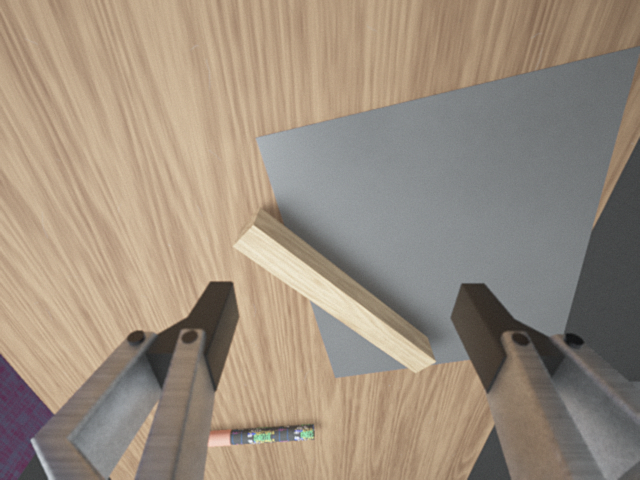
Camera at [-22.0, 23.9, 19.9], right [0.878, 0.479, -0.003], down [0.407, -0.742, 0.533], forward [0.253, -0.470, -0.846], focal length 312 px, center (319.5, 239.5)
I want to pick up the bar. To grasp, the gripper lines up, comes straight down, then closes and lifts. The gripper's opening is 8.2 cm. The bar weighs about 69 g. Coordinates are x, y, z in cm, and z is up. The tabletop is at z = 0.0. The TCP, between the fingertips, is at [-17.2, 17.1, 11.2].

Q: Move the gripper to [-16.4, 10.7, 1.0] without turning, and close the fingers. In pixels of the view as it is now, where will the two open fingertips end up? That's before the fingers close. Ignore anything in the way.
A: [248, 264] and [356, 265]

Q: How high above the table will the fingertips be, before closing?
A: 1.0 cm

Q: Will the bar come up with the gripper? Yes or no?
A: Yes

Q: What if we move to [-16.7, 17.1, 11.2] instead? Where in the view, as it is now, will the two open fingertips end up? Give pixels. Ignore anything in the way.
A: [250, 305] and [466, 306]

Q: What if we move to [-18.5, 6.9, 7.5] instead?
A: [171, 358] and [304, 359]
